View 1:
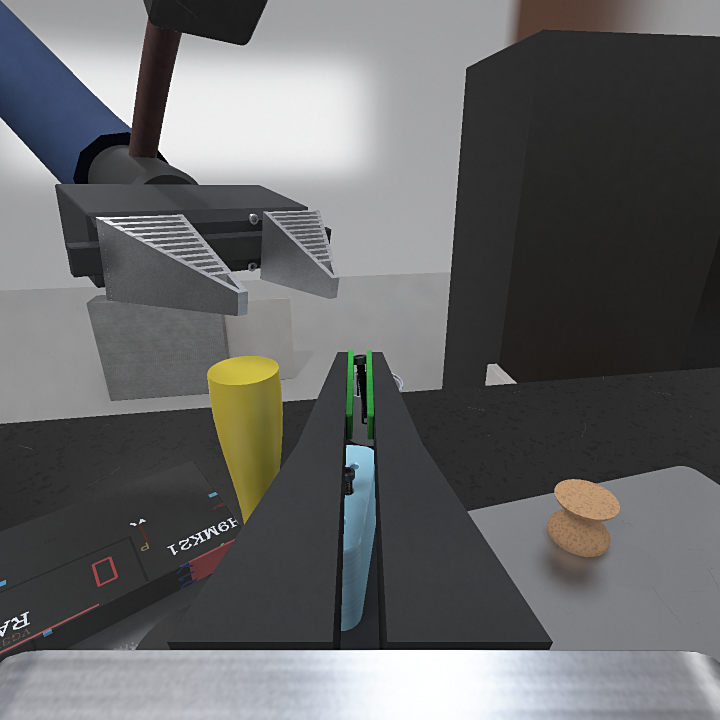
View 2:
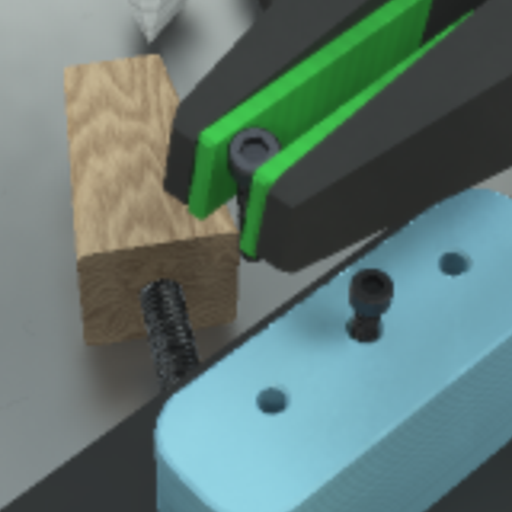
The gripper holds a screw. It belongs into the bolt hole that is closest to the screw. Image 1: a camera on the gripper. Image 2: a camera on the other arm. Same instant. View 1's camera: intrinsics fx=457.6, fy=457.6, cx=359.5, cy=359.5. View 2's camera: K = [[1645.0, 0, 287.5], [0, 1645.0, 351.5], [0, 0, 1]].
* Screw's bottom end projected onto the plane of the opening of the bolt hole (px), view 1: (367, 468)
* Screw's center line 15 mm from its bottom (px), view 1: (361, 374)
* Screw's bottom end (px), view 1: (367, 417)
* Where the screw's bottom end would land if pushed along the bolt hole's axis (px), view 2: (246, 365)
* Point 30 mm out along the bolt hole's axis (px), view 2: (286, 226)
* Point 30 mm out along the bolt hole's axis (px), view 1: (353, 391)
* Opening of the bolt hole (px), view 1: (354, 465)
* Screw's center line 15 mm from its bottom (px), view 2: (254, 182)
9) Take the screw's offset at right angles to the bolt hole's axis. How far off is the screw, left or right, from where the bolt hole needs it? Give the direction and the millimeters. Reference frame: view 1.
4.7 mm right
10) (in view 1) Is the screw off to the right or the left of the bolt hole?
It's off to the right.
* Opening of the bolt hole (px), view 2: (271, 398)
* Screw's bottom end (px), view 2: (253, 249)
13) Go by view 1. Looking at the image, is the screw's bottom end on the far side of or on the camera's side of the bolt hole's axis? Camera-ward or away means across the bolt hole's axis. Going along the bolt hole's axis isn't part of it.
Camera's side
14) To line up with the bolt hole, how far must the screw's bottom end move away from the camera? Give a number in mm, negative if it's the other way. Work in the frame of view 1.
1.4
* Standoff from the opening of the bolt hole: 20.8 mm
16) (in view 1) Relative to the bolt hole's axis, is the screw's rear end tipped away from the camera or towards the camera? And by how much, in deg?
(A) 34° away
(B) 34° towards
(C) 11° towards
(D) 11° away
D
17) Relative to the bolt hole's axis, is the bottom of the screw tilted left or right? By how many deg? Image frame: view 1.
7° right
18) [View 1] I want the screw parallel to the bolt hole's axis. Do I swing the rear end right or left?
Right
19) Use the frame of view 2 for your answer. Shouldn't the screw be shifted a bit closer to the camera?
Yes
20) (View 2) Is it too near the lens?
No
